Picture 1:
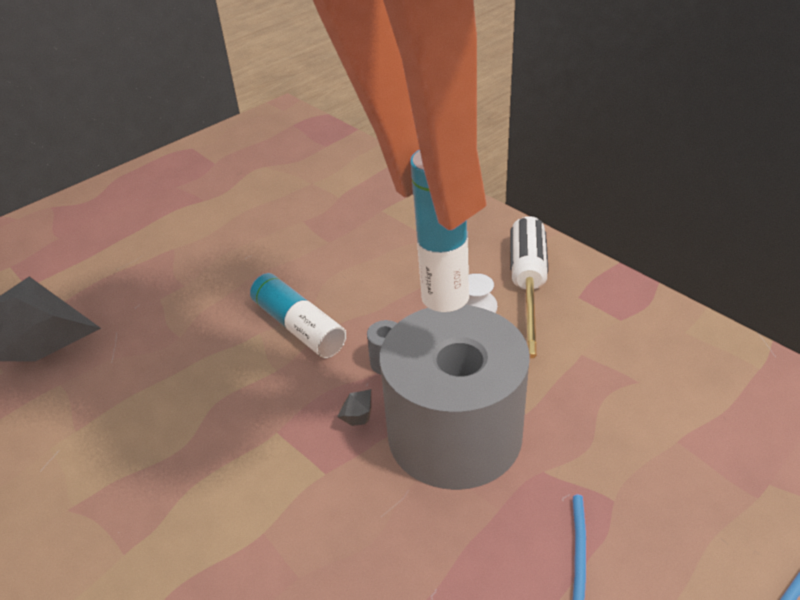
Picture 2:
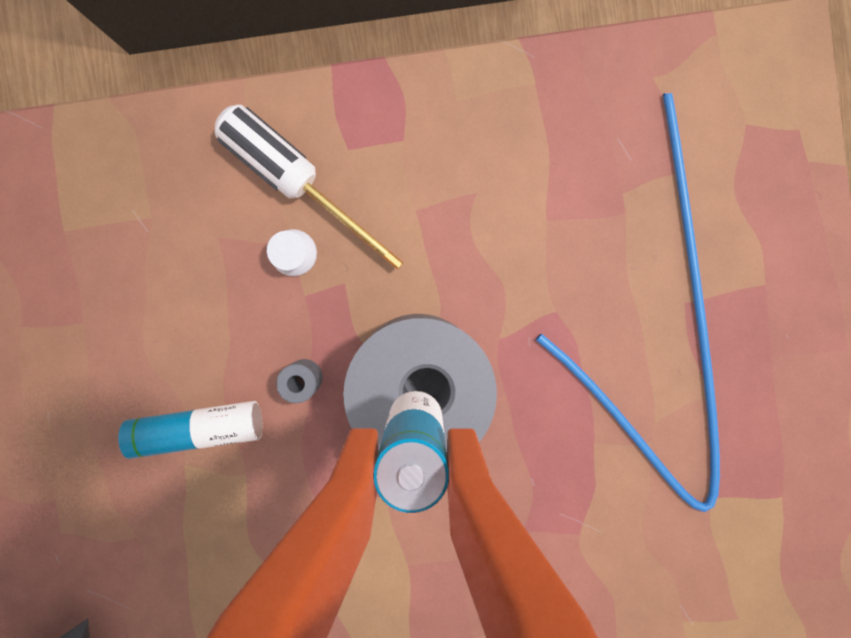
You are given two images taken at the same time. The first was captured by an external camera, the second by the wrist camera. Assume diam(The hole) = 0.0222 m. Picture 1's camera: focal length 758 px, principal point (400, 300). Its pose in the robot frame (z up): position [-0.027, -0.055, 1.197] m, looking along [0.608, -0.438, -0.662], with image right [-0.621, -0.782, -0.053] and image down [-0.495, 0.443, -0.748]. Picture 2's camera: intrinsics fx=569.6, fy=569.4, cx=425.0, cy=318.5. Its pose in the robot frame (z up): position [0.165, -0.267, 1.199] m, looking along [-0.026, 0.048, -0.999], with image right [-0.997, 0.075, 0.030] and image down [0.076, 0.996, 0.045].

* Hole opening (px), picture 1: (459, 356)
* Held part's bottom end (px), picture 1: (445, 296)
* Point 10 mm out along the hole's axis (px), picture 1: (459, 341)
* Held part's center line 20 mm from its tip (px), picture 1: (443, 261)
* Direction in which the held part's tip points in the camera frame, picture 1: [0.08, 0.76, 0.65]
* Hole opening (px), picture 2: (427, 392)
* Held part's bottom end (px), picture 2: (415, 417)
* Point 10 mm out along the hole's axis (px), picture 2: (427, 396)
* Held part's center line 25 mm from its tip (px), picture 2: (414, 433)
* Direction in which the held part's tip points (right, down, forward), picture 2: [0.00, -0.06, 1.00]
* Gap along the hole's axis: 35.5 mm
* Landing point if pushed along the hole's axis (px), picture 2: (414, 400)
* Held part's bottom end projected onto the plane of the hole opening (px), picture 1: (446, 352)
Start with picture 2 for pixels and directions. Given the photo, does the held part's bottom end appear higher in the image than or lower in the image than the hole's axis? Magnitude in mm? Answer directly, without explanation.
3.7 mm lower
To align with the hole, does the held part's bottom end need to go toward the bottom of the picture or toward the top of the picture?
Up
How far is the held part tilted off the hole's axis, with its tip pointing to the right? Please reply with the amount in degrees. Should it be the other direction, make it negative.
2
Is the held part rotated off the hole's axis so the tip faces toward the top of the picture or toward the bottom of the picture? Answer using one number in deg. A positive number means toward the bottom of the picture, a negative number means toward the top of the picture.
-1
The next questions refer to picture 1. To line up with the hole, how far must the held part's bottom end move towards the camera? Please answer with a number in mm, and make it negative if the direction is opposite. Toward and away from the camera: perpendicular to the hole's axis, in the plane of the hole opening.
2.3
